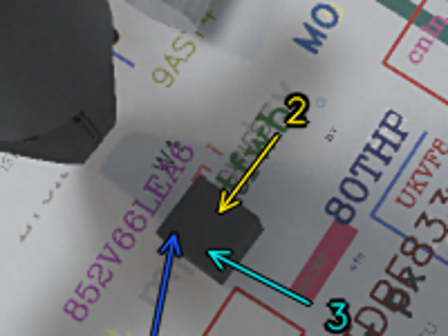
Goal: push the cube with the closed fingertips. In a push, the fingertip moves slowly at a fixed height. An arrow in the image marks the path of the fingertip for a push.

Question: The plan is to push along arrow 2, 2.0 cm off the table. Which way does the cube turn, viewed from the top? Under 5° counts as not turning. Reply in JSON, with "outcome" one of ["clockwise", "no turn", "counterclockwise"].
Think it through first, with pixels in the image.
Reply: The push goes from [277, 135] to [220, 210].
In the image, it goes mostly down.
The center of mass is at [211, 231]. Projected to the push's height, it's at [208, 227].
The push's line passes through the center of mass.
Pushing down, through the center of mass, slides it with almost no turn.
Answer: {"outcome": "no turn"}
